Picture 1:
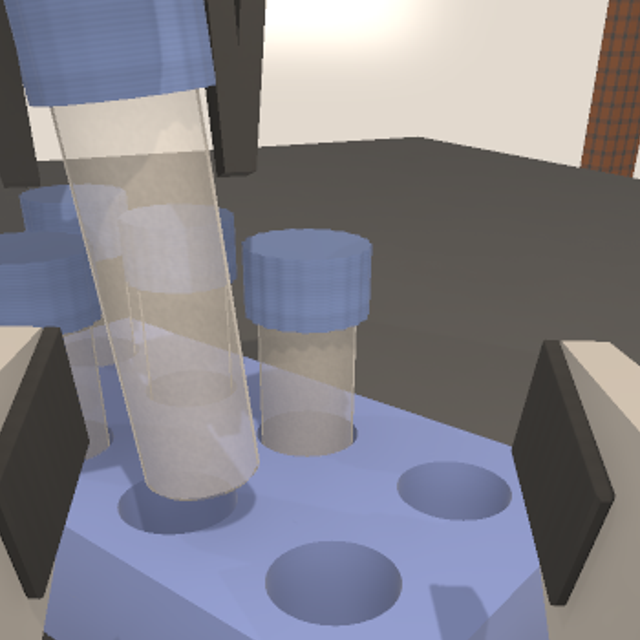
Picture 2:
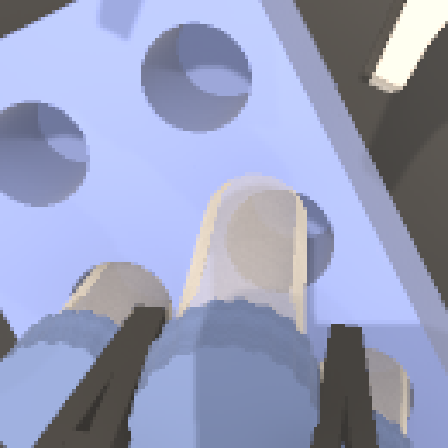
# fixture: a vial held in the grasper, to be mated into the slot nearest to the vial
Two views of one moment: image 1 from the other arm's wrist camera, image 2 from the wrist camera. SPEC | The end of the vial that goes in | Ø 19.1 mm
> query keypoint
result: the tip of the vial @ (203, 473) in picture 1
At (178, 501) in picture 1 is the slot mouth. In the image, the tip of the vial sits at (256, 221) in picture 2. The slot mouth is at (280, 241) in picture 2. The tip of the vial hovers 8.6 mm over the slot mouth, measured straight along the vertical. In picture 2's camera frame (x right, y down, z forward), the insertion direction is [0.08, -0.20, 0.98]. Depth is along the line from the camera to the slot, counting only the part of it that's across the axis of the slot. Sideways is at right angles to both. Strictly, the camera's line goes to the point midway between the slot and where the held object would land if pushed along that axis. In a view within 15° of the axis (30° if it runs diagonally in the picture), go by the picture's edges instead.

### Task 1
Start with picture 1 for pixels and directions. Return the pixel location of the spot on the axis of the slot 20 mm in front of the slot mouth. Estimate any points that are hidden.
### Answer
(167, 398)
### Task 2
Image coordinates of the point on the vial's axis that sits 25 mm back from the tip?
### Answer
(173, 329)
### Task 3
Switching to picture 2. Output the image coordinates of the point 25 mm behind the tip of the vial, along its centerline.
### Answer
(247, 278)
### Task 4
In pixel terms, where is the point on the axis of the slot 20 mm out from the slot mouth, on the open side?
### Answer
(264, 280)
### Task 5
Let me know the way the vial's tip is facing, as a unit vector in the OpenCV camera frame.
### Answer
[-0.02, -0.24, 0.97]
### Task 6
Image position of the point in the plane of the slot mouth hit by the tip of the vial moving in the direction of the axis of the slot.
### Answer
(263, 206)
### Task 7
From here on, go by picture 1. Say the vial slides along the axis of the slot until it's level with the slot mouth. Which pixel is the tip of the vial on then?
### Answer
(207, 516)
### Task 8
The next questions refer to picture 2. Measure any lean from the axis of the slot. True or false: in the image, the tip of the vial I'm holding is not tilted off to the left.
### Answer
False
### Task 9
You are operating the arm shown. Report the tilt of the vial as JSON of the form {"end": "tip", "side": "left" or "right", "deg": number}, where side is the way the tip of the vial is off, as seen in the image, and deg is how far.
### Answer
{"end": "tip", "side": "left", "deg": 6}
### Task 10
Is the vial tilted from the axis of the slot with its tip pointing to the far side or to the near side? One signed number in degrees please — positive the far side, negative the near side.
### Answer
0
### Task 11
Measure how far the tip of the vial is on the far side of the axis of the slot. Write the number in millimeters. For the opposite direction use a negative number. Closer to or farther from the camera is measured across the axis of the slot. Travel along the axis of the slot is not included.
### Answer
-5.2
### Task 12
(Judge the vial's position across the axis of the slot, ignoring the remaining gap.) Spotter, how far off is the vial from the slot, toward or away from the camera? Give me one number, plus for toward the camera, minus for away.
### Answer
+5.2 mm
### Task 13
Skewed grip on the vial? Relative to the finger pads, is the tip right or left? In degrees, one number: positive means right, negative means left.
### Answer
-6
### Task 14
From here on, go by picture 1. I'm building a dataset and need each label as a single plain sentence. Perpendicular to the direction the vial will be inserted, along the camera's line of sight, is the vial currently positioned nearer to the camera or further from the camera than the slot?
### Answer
It is positioned nearer to the camera.
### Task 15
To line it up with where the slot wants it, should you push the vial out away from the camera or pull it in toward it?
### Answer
Push out
